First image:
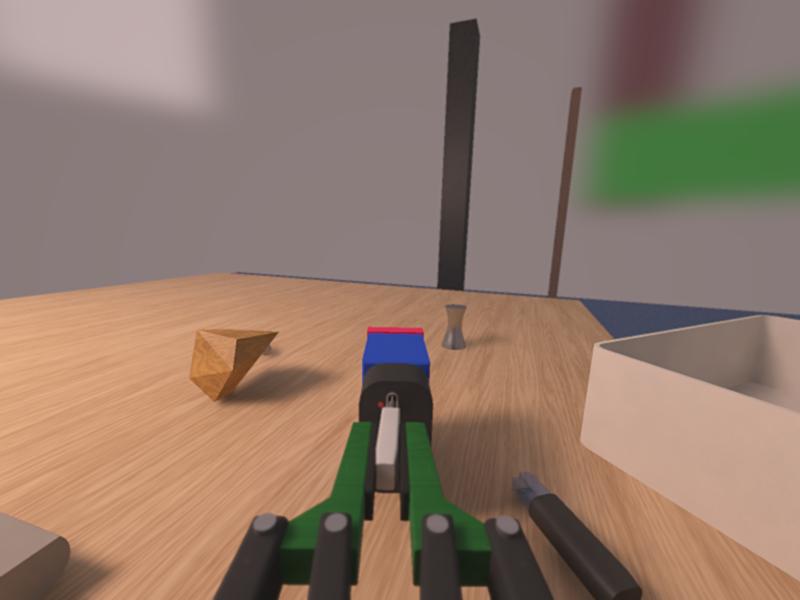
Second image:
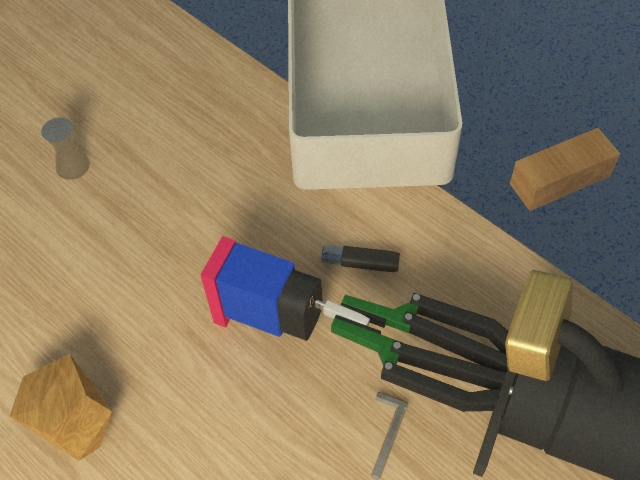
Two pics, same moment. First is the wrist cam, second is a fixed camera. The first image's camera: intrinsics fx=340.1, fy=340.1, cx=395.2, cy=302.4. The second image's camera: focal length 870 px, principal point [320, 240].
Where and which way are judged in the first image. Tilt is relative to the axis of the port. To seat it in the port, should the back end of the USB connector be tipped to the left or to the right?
right
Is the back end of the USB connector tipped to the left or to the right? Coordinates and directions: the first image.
left
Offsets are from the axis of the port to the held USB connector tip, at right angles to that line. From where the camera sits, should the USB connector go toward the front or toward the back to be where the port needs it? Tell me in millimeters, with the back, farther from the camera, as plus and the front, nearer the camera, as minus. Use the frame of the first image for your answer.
-0.8 mm
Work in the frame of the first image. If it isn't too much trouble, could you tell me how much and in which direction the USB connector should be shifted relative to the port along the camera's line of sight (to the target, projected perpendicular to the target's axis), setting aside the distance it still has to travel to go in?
0.8 mm toward the camera
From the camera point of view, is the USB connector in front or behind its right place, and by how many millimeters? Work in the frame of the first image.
Behind, 0.8 mm
